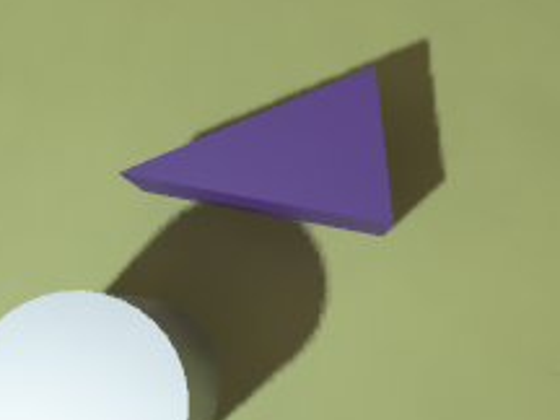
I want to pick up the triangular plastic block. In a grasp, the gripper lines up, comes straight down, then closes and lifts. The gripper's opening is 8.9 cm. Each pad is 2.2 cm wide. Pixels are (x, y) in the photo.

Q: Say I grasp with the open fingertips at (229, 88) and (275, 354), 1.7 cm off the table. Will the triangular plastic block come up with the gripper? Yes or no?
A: Yes
